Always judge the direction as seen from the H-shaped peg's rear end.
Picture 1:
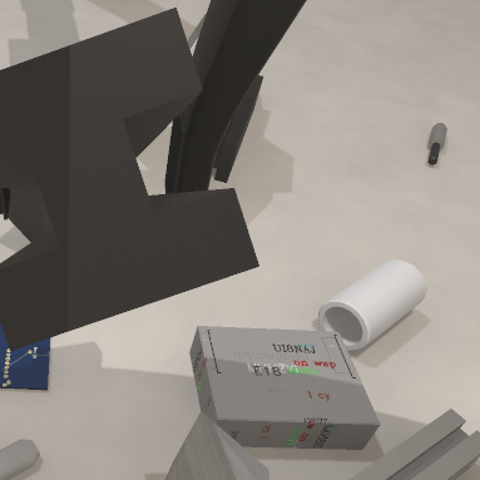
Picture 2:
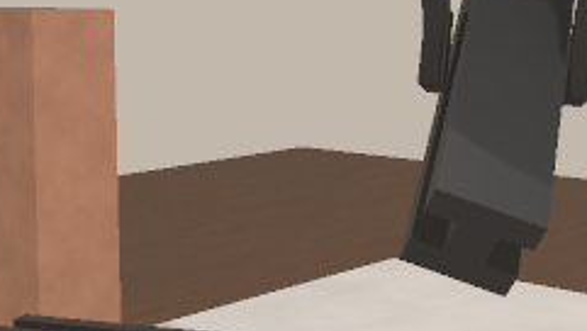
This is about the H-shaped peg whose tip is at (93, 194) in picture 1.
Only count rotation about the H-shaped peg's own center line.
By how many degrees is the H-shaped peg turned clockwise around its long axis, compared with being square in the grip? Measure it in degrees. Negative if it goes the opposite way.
-19
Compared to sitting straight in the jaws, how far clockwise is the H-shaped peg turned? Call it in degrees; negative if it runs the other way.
-19
